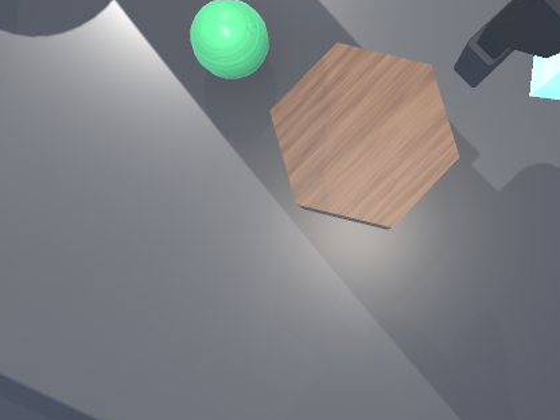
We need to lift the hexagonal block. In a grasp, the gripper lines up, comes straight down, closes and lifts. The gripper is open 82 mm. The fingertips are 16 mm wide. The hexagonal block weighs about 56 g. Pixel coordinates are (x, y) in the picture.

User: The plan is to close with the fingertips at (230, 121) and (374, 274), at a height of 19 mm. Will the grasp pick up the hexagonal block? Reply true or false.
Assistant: false
